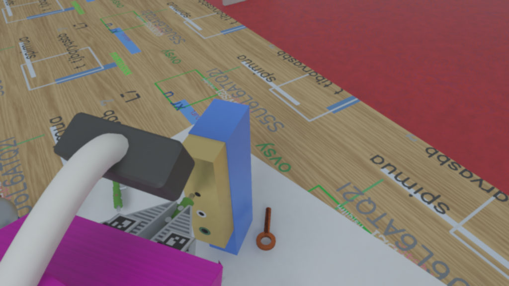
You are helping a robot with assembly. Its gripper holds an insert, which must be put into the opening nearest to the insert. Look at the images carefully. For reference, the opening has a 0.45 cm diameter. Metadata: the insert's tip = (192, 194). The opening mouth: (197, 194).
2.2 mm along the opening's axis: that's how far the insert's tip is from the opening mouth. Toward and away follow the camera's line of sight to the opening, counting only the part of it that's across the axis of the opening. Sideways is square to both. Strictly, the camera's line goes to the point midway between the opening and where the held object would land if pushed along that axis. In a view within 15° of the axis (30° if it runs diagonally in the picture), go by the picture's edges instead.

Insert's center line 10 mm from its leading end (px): (185, 205)
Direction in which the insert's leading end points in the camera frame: [0.34, -0.64, 0.69]
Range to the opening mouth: 25.5 cm
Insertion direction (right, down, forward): [0.34, -0.64, 0.69]
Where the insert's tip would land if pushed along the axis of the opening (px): (194, 192)
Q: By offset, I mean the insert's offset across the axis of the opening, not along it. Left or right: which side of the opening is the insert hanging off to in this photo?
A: left
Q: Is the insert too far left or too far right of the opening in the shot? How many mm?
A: Left, 3 mm
